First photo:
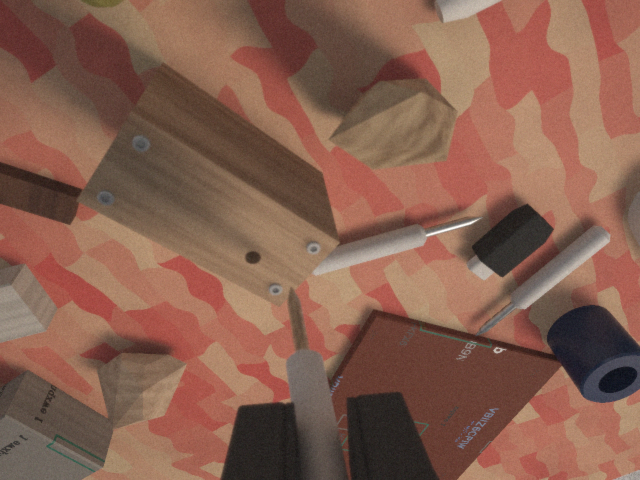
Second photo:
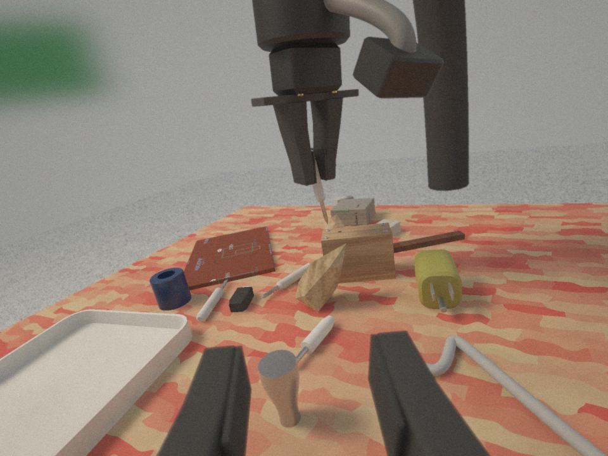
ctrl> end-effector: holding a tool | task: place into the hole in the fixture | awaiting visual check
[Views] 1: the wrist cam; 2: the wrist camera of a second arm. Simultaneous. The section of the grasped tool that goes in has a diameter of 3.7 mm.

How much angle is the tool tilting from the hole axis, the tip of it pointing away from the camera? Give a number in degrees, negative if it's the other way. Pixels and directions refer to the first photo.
-6

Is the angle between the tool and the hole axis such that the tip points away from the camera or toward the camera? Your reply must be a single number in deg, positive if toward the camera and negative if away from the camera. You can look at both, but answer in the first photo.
6

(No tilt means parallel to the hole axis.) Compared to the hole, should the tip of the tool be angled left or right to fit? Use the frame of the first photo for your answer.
Right.

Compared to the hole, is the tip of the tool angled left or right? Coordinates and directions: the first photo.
Left.

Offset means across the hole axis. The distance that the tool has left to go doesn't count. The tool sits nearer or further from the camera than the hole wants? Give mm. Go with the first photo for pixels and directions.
Further, 4 mm.

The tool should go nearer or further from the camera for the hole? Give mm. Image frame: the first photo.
Nearer, 4 mm.

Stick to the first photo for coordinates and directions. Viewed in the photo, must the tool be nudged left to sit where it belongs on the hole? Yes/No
Yes

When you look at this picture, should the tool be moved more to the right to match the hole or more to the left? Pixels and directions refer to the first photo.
left
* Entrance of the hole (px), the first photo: [252, 257]
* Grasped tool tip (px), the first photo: [291, 287]
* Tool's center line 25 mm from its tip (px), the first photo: [304, 361]
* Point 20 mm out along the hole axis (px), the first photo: [252, 303]
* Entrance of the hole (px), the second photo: [340, 231]
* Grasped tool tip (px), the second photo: [327, 224]
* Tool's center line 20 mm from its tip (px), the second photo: [322, 204]
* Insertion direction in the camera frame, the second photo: [0.16, 0.93, 0.34]
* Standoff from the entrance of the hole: 10 mm
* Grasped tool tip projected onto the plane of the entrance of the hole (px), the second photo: [329, 234]
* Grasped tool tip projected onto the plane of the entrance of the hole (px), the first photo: [289, 266]

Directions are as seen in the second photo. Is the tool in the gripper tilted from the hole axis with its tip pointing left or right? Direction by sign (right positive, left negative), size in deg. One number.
6

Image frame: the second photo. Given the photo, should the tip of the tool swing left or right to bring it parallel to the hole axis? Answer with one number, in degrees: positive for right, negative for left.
-6
